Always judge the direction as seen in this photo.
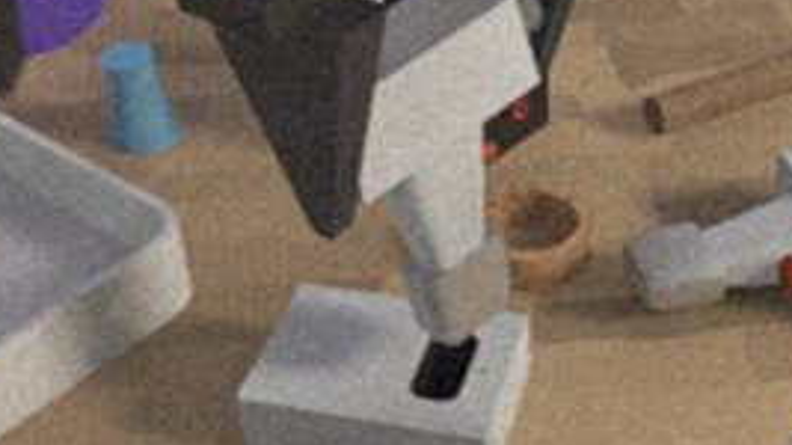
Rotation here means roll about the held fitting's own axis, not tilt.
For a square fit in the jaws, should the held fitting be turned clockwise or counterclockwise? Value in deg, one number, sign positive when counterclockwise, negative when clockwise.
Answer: 7
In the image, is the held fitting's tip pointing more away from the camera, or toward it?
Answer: away
